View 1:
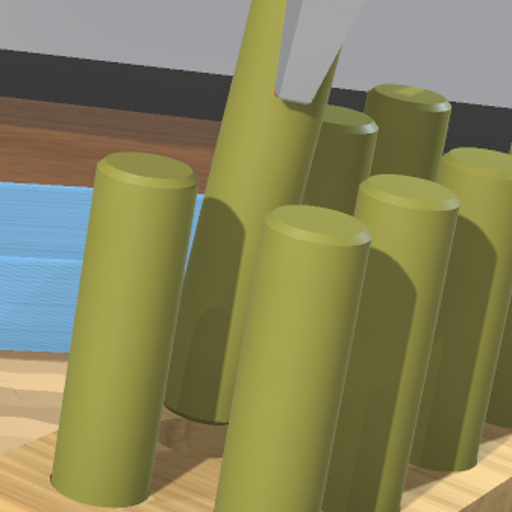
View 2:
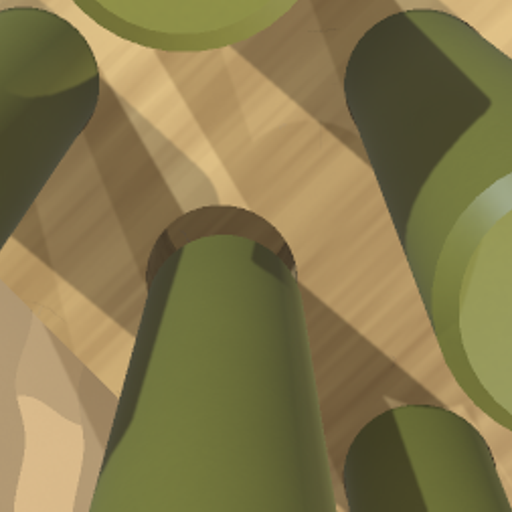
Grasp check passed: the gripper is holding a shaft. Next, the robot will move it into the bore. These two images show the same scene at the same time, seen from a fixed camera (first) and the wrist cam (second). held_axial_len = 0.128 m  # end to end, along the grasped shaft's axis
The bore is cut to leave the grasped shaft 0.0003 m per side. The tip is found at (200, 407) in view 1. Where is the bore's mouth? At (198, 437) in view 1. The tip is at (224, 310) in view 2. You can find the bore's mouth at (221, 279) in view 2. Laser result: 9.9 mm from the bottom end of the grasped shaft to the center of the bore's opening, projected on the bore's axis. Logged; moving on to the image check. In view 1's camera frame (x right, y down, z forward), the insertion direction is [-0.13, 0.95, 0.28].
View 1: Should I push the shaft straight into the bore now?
Not yet. Tilt the shaft's tail end 4° left, pivoting on its tip. Move the shaft 1.0 mm right and 1.2 mm to the far side. Then push it straight in.
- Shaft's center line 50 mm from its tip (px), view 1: (240, 249)
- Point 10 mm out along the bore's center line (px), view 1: (203, 406)
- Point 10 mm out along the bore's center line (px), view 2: (219, 303)
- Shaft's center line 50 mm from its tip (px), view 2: (217, 458)
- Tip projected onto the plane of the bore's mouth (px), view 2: (226, 286)
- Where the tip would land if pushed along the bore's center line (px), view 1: (194, 438)
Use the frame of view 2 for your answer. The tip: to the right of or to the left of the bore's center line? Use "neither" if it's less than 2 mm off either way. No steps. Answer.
neither
